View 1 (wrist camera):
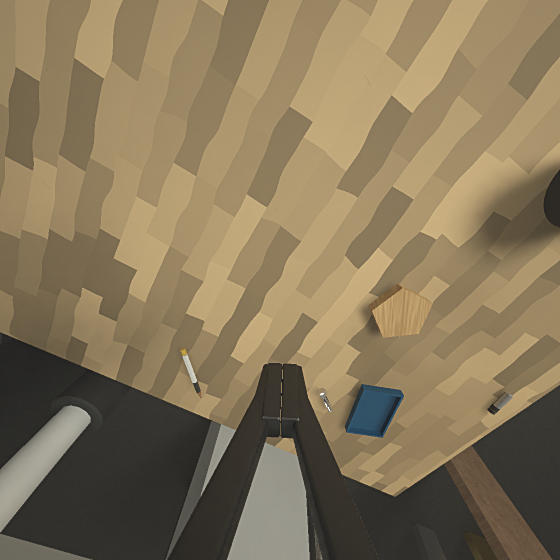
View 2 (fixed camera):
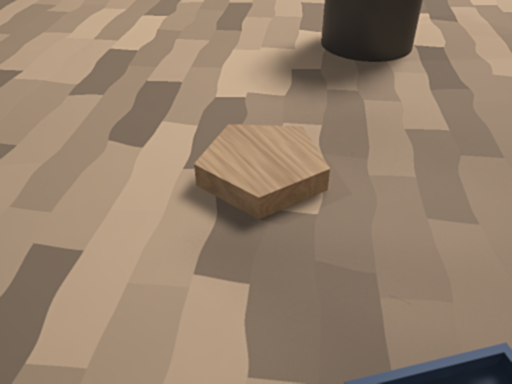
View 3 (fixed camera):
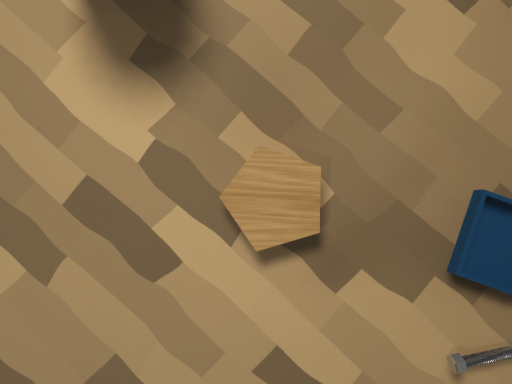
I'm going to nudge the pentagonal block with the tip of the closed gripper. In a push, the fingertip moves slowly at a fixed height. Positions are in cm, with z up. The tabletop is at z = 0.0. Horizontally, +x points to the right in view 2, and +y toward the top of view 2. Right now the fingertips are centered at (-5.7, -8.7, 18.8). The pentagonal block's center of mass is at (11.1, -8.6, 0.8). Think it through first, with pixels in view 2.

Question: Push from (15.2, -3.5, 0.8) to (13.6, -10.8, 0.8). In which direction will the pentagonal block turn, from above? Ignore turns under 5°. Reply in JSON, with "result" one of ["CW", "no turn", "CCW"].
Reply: Center of mass: (262, 164)
Path: (320, 120) to (307, 186)
Looking along the push, its line passes 2.9 cm left of the center of mass.
Pushing on the left turns it clockwise.
Answer: {"result": "CW"}
